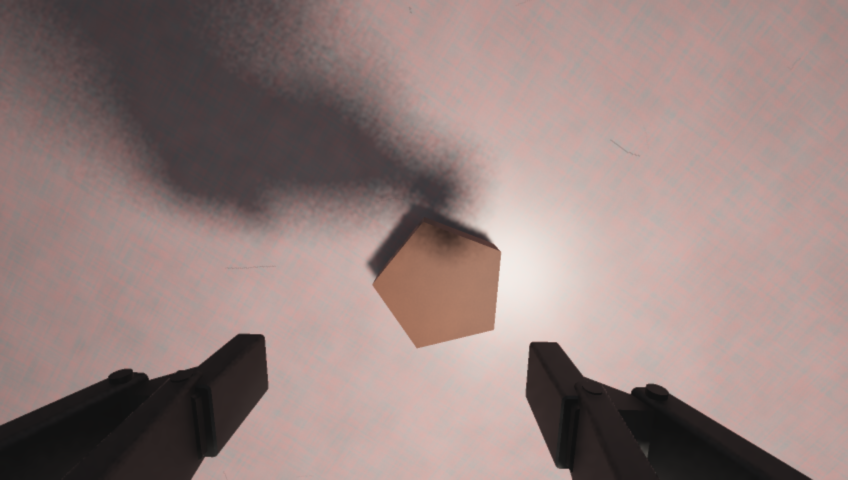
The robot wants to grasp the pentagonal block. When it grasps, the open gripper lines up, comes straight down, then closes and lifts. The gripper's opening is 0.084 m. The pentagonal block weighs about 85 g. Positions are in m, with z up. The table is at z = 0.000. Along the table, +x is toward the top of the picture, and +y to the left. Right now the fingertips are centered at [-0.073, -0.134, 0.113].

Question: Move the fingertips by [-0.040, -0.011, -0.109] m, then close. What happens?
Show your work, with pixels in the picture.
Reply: Open fingertips: [367, 329] and [494, 332]
Their height above the table: 0.004 m
Way in: clear.
The fingers overlap it by 0.020 m from their tips.
They only catch its edge, so the first finger pushes it aside.
Answer: A finger catches its edge, and pushes it aside.

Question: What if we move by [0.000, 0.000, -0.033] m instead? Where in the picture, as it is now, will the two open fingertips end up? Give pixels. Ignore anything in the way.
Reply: [305, 320] and [504, 325]

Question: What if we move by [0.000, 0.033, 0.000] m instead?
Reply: [169, 361] and [425, 368]

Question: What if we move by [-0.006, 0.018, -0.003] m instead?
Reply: [218, 373] and [468, 380]
